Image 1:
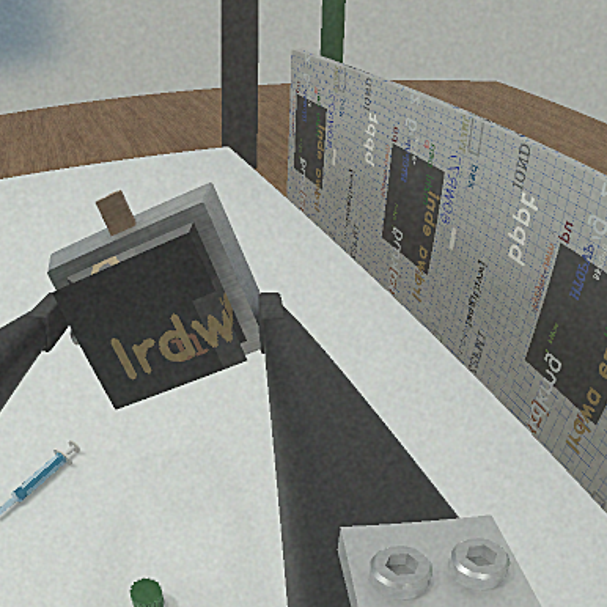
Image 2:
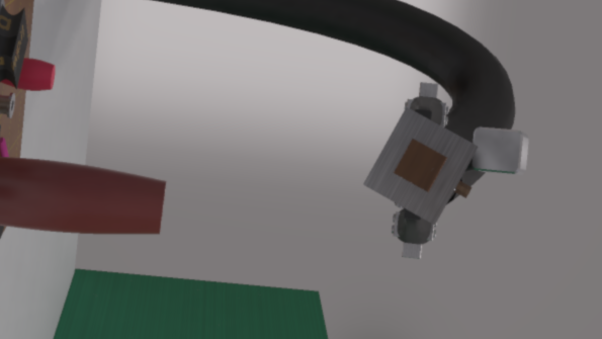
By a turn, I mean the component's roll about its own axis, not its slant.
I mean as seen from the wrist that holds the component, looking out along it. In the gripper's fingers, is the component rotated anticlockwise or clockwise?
Anticlockwise
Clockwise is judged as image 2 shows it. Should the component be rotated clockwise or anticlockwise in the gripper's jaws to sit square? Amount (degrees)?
23° anticlockwise
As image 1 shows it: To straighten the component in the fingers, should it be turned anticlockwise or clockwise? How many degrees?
23° clockwise
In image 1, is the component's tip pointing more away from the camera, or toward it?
Away
